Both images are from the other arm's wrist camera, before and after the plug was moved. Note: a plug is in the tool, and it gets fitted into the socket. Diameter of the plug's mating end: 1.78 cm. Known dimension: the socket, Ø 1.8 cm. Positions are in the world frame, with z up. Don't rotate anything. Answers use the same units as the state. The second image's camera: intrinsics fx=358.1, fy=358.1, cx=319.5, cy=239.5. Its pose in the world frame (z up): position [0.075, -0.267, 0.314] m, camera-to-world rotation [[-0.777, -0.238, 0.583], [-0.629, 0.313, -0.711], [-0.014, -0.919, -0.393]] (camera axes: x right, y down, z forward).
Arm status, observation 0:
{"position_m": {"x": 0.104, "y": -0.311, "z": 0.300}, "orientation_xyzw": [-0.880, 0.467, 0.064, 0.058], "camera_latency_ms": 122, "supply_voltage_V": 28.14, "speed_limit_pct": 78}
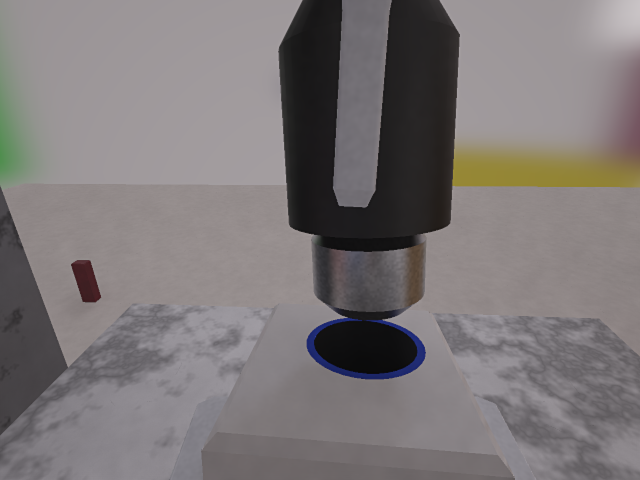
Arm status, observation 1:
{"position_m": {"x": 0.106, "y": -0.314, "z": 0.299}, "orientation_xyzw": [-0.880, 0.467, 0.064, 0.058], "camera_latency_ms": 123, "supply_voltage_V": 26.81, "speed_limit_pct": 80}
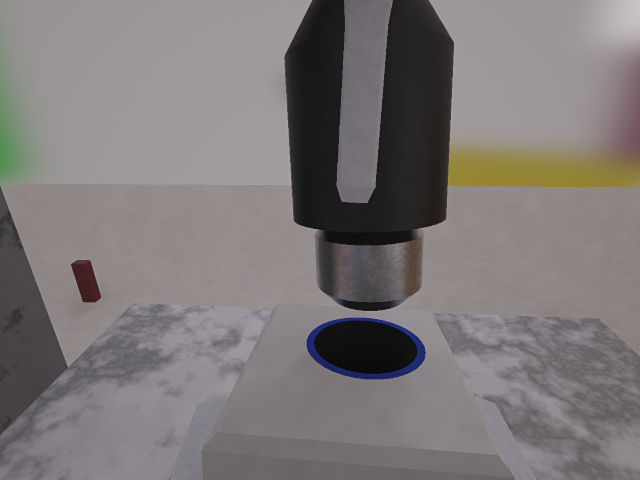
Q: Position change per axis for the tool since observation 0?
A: {"x": 0.002, "y": -0.003, "z": -0.001}
